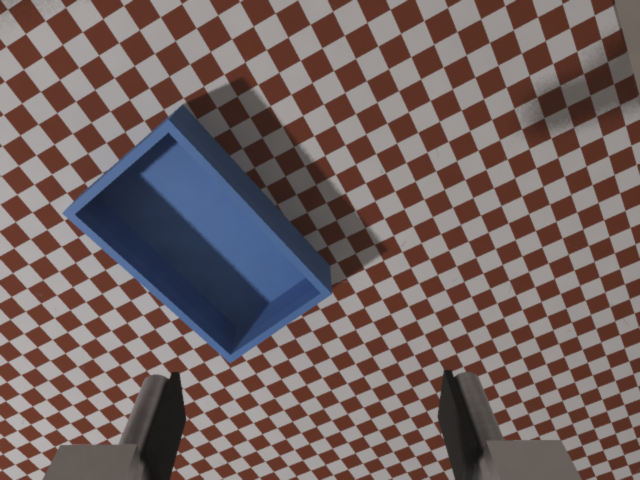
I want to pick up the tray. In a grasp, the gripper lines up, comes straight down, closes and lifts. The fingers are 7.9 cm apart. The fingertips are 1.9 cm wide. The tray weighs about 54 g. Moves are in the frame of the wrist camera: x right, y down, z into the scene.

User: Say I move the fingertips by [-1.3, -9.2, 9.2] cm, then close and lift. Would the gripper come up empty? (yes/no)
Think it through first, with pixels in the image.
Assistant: Open fingertips: [204, 146] and [369, 146]
Their height above the table: 0.7 cm
Way in: a finger hits the tray at [194, 159].
Answer: yes

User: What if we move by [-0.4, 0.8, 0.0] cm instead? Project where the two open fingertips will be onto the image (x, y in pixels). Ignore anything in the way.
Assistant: [171, 420] and [428, 418]

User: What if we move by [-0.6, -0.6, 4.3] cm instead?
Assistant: [196, 348] and [400, 346]

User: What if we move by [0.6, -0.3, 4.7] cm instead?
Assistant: [229, 354] and [429, 352]

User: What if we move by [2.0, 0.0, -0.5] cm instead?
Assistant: [245, 400] and [509, 398]

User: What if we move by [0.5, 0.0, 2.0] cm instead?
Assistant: [212, 378] and [441, 376]

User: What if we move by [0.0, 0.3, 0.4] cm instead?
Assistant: [187, 399] and [437, 397]

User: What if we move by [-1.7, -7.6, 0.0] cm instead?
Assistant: [128, 147] and [385, 146]

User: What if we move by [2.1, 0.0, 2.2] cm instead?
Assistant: [260, 377] and [487, 375]
